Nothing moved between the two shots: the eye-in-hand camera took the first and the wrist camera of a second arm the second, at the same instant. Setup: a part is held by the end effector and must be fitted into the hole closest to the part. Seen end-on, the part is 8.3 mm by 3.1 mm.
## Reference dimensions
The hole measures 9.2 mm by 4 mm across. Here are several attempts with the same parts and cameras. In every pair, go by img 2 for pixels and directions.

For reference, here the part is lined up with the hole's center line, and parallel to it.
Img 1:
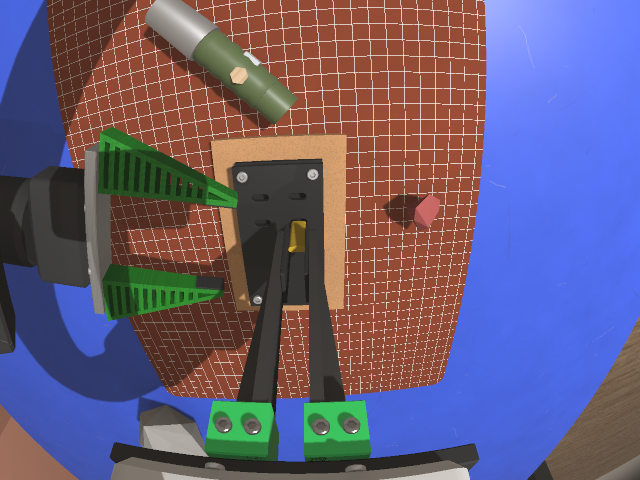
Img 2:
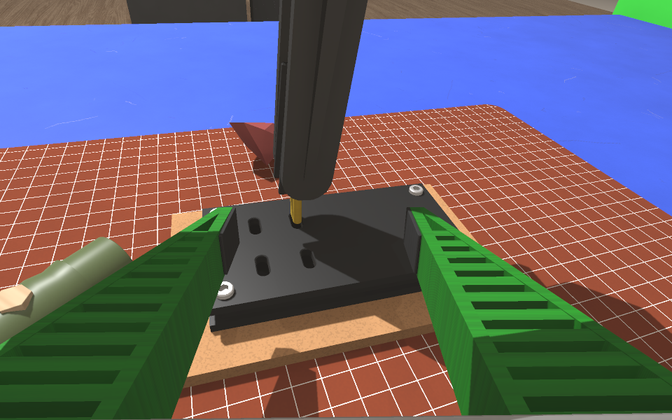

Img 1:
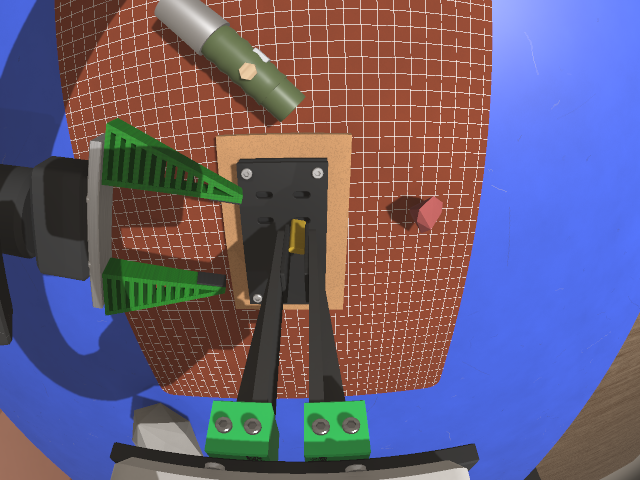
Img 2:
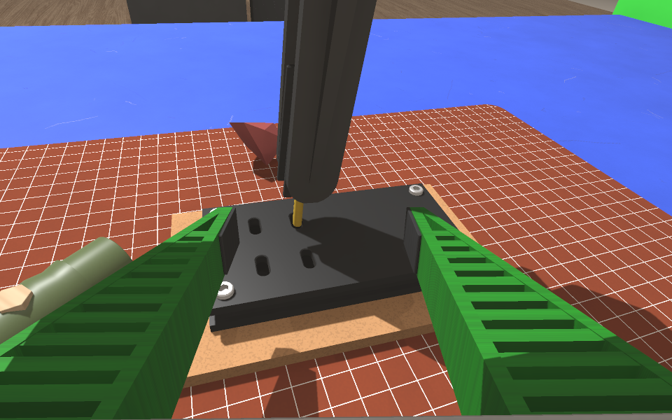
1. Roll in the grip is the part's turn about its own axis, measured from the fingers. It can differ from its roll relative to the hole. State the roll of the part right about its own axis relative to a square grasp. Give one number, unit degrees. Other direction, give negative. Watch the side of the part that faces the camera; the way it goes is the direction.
-13

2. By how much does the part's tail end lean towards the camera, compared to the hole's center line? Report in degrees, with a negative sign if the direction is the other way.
-1
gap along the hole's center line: 1.6 mm

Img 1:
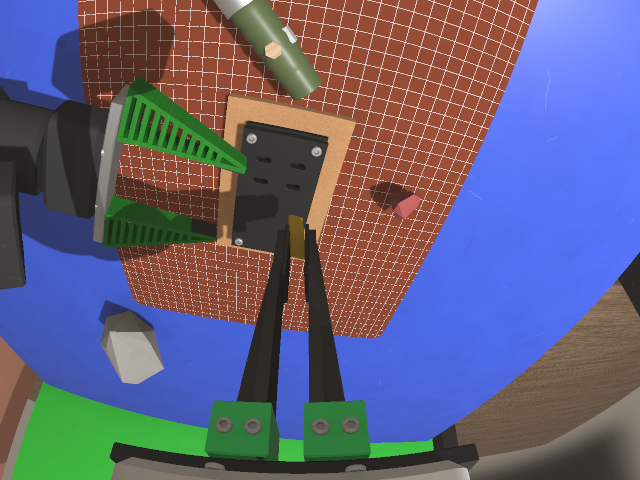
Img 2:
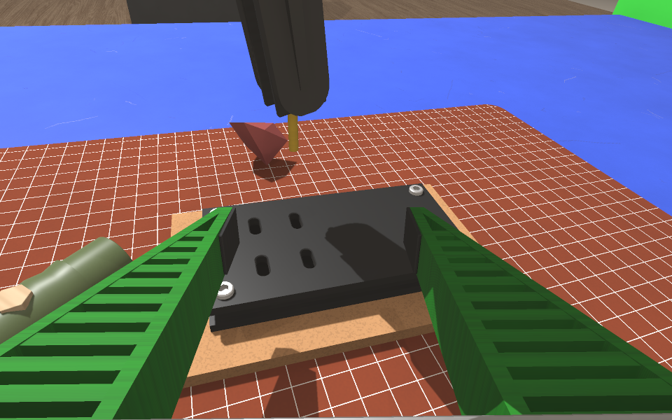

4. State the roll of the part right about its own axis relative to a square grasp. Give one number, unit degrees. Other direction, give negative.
-26

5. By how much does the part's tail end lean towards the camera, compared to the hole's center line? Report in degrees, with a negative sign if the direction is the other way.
-7
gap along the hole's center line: 28.8 mm

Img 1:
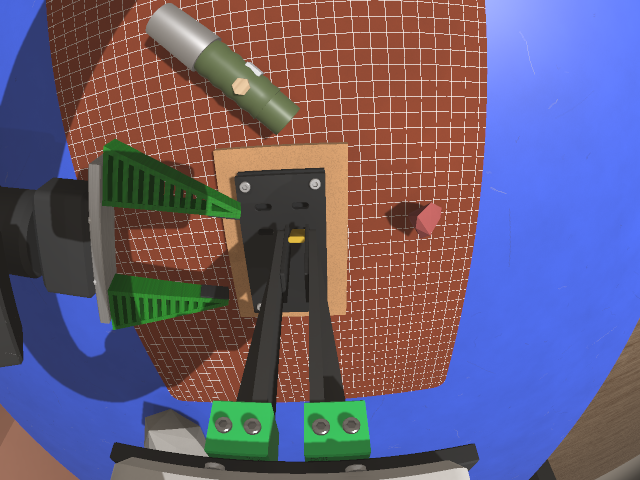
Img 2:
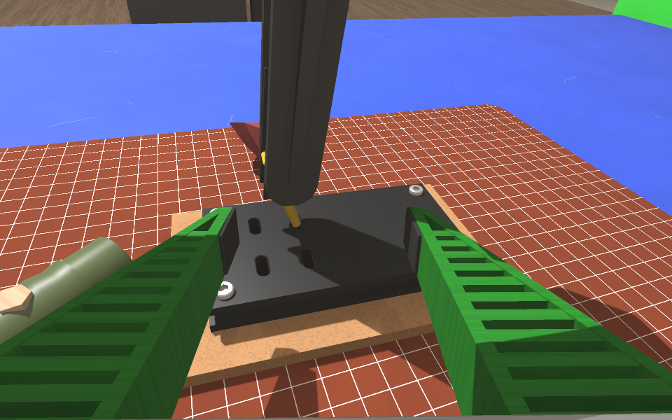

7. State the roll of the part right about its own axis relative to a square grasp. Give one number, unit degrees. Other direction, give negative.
-2

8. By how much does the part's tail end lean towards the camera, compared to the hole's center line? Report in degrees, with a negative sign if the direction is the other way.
3
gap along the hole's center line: 1.4 mm
